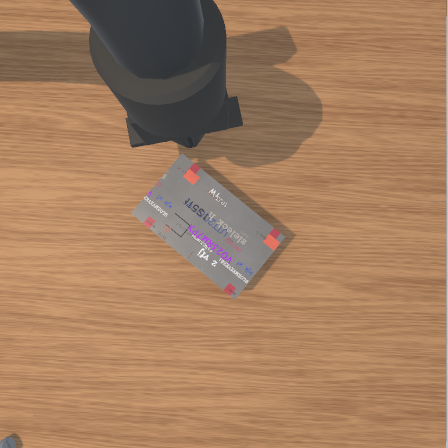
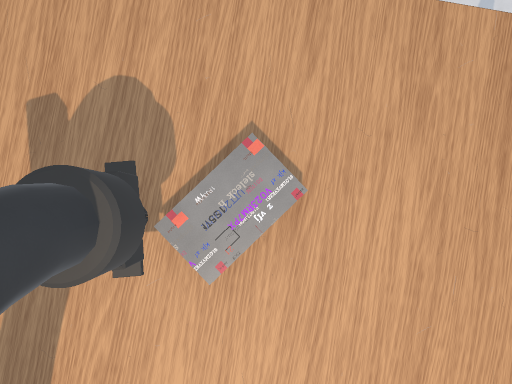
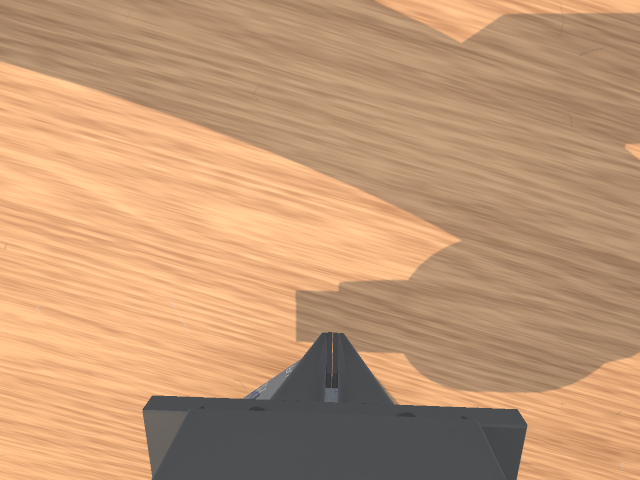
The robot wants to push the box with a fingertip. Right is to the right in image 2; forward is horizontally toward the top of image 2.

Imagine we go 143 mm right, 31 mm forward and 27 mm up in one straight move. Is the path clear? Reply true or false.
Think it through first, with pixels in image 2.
Path of the gripper's tip: (144, 216) to (304, 180)
Height above the table: 13 mm to 40 mm
After 10 mm, a finger hits the box at (155, 225).
Answer: false
